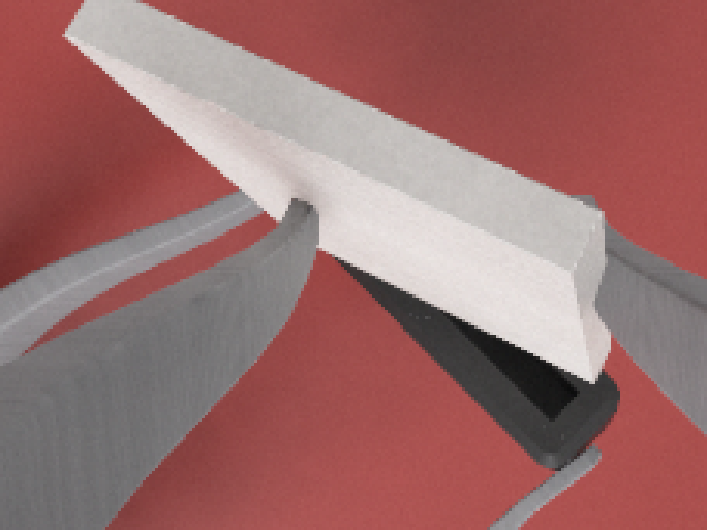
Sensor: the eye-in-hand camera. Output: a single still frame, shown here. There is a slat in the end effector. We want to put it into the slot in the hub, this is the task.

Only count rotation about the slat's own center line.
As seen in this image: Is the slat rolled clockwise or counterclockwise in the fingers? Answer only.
Clockwise
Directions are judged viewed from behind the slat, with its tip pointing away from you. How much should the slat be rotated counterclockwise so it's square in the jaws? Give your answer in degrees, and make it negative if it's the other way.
+27.5
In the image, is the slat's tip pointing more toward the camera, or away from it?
Away
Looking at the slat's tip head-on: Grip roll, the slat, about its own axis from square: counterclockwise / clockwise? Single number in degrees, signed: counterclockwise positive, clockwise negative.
+27.5
